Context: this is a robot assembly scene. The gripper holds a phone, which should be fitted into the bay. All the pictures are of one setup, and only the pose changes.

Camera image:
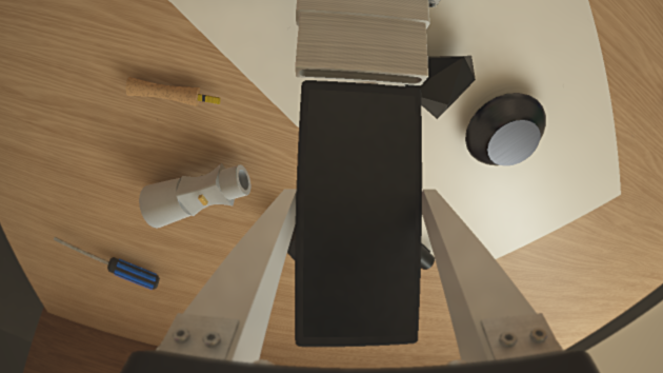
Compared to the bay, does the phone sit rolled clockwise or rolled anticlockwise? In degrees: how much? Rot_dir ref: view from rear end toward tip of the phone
0°
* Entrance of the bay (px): (361, 76)

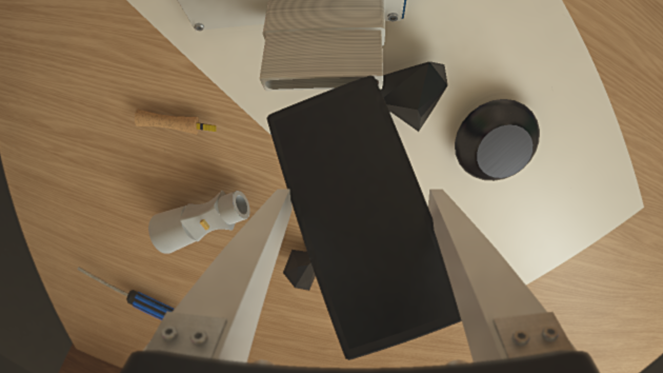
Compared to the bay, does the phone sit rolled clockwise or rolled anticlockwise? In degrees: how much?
7° anticlockwise
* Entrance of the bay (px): (321, 83)

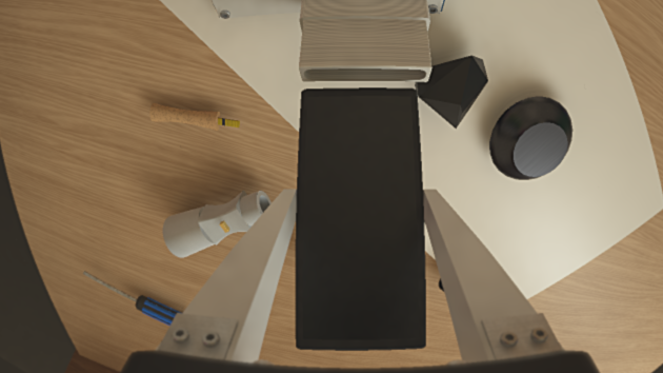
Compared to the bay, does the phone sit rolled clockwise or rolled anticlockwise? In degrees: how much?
0°
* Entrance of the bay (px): (365, 74)

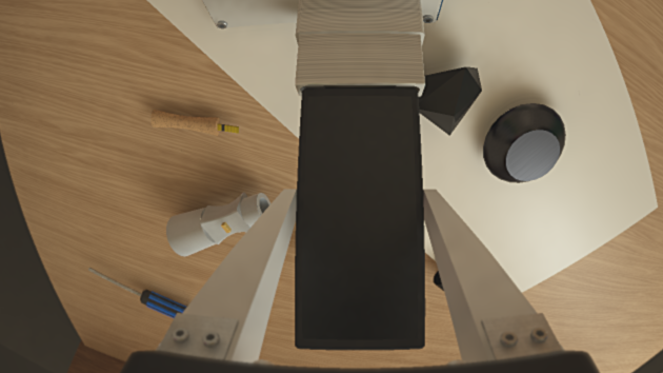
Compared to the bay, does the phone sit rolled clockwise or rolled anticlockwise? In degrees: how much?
0°
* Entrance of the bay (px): (359, 89)
